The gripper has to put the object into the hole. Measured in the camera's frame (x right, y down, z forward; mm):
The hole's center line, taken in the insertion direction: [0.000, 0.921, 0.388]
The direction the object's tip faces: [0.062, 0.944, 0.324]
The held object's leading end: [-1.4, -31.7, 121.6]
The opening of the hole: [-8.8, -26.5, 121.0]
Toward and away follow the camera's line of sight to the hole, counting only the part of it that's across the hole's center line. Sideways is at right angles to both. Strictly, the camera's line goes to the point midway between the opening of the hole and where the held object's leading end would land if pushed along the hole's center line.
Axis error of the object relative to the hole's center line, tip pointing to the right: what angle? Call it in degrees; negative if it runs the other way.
3
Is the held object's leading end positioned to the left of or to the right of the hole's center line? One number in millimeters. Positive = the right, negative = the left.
7.5
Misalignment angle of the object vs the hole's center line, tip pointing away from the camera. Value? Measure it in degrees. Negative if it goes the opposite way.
-4
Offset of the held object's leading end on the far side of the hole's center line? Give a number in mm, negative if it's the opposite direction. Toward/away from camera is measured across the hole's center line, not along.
2.2
